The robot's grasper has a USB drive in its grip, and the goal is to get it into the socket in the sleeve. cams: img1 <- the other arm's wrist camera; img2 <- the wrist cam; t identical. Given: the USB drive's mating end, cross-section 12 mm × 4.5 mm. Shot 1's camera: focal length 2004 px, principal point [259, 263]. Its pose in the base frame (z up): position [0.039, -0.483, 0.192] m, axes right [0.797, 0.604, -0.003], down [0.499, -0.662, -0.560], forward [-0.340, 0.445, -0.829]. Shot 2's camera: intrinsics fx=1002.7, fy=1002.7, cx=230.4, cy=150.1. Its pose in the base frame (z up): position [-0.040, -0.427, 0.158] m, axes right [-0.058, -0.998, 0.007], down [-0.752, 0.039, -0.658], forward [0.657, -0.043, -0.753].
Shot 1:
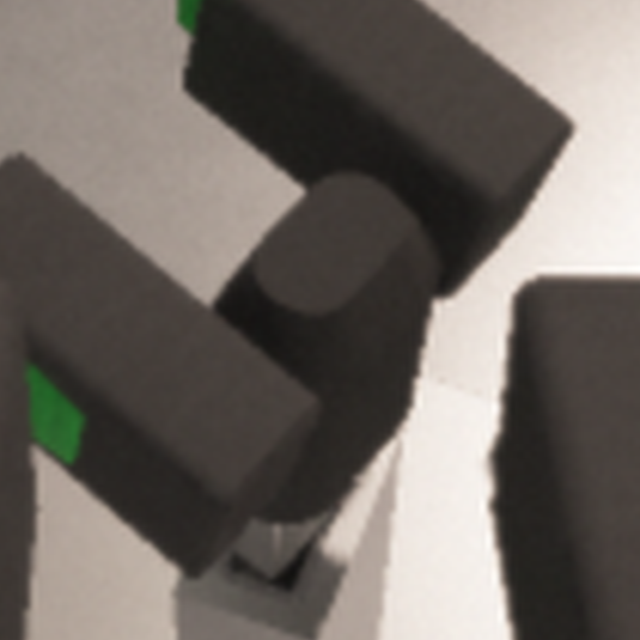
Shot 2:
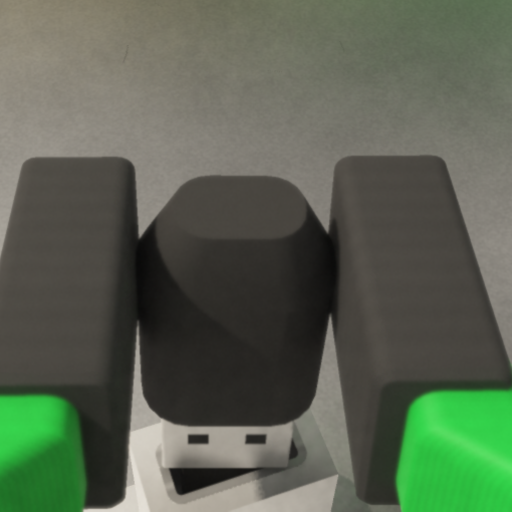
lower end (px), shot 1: [301, 500]
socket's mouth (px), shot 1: [291, 506]
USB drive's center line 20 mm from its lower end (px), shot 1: [316, 369]
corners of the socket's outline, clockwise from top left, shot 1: [290, 423], [353, 445], [292, 593], [226, 569]
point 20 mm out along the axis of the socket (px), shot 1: [294, 358]
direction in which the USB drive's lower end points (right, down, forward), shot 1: [-0.03, 0.51, 0.86]
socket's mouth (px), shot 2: [231, 453]
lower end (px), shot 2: [224, 447]
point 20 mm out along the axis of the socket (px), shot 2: [233, 348]
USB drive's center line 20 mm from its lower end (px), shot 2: [232, 328]
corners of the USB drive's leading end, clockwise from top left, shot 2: [163, 426], [284, 426], [287, 468], [162, 469]
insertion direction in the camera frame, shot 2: [-0.01, 0.66, 0.75]
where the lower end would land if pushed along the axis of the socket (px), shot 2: [224, 449]
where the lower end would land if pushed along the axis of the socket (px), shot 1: [301, 503]
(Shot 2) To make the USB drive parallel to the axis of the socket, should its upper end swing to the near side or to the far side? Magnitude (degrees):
4° to the near side
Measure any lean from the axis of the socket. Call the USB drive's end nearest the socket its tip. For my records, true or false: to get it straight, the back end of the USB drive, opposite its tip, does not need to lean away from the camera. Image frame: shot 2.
True
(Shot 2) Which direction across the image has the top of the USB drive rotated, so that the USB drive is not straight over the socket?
Right
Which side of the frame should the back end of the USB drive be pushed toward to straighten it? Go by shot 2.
Left
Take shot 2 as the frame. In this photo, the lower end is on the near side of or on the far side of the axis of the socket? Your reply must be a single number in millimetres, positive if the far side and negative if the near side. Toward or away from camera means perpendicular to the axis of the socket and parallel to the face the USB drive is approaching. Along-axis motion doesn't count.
0.4
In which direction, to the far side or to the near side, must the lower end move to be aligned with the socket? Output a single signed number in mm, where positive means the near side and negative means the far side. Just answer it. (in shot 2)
0.4
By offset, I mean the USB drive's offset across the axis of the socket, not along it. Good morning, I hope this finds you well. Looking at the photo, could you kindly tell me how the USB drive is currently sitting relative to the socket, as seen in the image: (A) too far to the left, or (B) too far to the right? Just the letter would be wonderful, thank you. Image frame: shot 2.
A
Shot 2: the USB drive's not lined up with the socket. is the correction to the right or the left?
to the right
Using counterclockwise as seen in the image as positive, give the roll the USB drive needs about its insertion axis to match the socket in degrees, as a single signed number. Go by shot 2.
18
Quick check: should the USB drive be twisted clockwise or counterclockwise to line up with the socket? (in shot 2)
counterclockwise
